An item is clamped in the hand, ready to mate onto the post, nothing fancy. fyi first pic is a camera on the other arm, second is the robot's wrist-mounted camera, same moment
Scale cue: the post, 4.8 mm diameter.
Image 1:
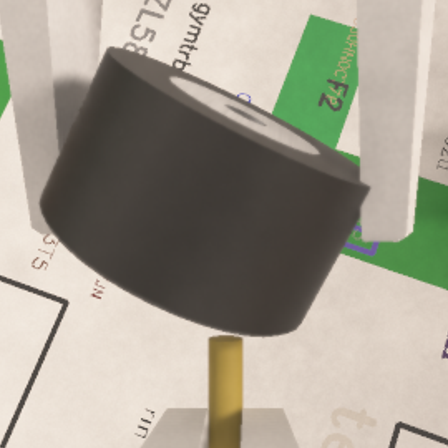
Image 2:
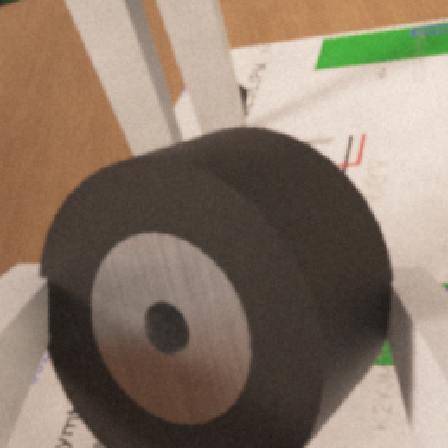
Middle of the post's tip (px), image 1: (225,338)
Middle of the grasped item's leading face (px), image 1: (173,258)
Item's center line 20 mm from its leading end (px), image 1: (239,126)
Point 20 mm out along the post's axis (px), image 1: (225,192)
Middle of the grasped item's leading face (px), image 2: (260,266)
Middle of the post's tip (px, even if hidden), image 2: (218,257)
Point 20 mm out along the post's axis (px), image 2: (210,321)
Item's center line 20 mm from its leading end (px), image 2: (174,323)
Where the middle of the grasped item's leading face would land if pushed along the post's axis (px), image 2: (259,235)
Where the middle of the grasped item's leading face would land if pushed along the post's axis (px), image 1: (173,340)
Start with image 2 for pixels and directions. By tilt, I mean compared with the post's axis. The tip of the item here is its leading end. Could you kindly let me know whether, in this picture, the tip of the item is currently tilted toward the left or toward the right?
The tip is tilted toward the right.
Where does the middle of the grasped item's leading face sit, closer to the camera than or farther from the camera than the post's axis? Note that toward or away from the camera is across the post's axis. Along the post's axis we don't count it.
Closer
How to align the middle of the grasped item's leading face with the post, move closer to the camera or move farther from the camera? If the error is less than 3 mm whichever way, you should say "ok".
Farther
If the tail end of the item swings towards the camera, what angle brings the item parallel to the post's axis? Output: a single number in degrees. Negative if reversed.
-1
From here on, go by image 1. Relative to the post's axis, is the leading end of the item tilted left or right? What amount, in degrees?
Left, 26°
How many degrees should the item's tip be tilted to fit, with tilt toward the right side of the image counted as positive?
26°
